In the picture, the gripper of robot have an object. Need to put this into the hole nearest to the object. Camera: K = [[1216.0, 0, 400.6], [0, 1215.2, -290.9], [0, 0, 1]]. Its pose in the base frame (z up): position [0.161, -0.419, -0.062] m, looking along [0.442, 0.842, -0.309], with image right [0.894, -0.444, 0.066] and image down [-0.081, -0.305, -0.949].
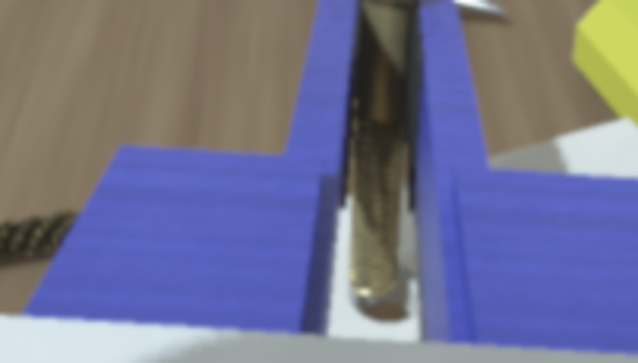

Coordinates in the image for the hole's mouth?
(387, 292)
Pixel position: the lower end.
(372, 280)
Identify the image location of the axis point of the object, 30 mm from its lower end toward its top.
(384, 46)
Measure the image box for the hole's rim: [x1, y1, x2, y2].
[357, 270, 417, 316]
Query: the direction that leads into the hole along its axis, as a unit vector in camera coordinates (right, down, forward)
[-0.07, 0.95, 0.31]
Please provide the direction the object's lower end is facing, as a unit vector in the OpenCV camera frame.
[-0.05, 0.98, 0.21]
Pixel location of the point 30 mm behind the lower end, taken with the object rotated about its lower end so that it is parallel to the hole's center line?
(388, 61)
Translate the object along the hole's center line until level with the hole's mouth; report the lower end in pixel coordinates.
(371, 291)
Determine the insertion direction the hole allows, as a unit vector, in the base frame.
[0.00, 0.00, -1.00]
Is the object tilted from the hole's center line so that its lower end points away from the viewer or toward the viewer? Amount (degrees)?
Toward, 6.0°
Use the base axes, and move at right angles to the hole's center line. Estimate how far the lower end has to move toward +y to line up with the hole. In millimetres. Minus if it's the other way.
-1
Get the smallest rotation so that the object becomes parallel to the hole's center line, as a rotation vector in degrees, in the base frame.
[6, -2, 0]
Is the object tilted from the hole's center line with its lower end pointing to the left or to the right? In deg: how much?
Right, 1.0°
